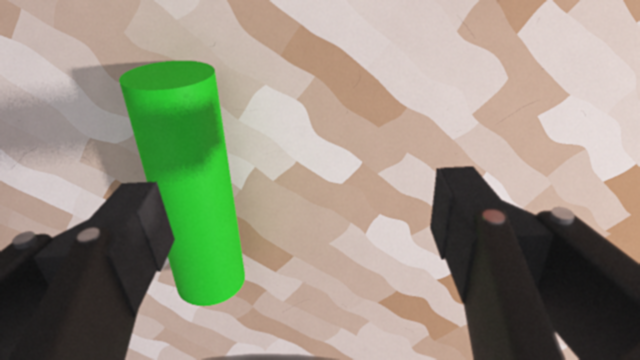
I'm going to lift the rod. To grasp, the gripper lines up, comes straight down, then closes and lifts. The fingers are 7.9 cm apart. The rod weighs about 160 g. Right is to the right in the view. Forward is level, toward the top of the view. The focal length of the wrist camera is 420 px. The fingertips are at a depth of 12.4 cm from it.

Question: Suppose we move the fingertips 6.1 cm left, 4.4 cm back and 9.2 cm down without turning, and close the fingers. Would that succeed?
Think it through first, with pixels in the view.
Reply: Open fingertips: [121, 174] and [267, 167]
Their height above the table: 1.4 cm
Way in: clear.
The fingers overlap it by 2.8 cm from their tips.
Width at the pads: 4.1 cm
Once gripped, the pads press on it head-on.
Weight: about 160 g
Center of mass: [193, 192], 0.9 cm horizontally from the middle of where it's gripped
The pads can hold that.
Answer: Yes
